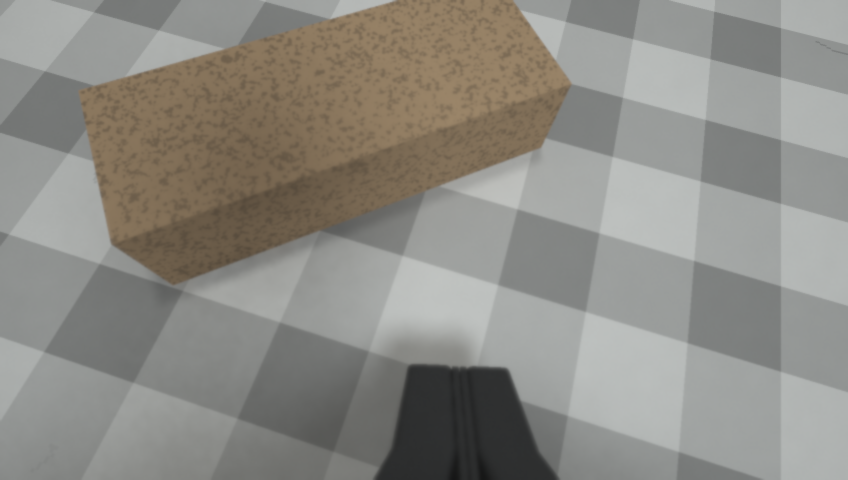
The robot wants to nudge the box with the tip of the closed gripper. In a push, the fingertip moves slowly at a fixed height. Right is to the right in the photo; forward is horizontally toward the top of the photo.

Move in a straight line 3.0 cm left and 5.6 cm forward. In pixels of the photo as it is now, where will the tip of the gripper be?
(324, 141)

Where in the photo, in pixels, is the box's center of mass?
(340, 122)

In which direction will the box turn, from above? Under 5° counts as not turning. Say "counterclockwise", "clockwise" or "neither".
clockwise
